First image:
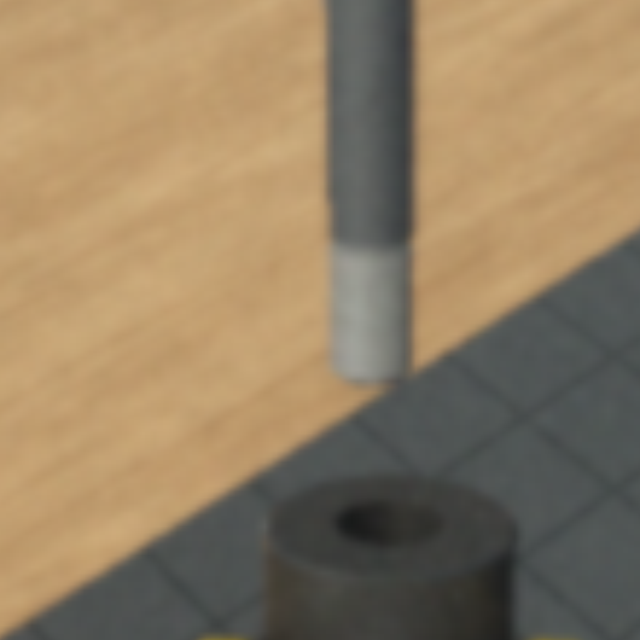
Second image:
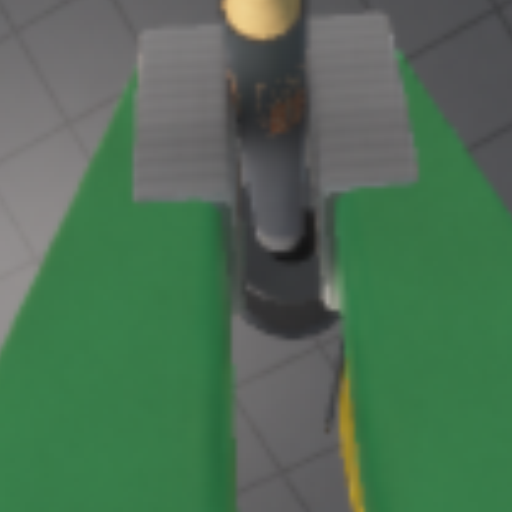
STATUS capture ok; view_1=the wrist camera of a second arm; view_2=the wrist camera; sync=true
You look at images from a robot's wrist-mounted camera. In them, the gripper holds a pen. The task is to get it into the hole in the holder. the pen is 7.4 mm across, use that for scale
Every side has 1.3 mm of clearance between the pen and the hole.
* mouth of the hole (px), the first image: (389, 522)
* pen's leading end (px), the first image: (371, 376)
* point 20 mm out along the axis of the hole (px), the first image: (389, 314)
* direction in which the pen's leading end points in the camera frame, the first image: [0.00, 0.93, 0.37]
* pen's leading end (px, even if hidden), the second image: (279, 228)
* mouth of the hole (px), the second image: (291, 234)
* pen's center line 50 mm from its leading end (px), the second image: (274, 161)
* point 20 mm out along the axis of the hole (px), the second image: (291, 212)
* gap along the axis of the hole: 15 mm
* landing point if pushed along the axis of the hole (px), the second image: (280, 243)
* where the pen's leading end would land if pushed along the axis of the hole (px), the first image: (372, 531)

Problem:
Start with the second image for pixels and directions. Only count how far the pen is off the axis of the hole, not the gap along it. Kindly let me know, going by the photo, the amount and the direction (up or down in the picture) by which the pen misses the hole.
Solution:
Down, 2 mm

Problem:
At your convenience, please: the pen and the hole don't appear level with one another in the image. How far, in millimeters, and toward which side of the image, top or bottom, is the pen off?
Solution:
Toward the bottom, 2 mm

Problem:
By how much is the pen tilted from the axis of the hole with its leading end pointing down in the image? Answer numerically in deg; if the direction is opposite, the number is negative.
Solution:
0

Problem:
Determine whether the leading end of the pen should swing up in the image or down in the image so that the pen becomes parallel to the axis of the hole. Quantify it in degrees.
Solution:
0 degrees
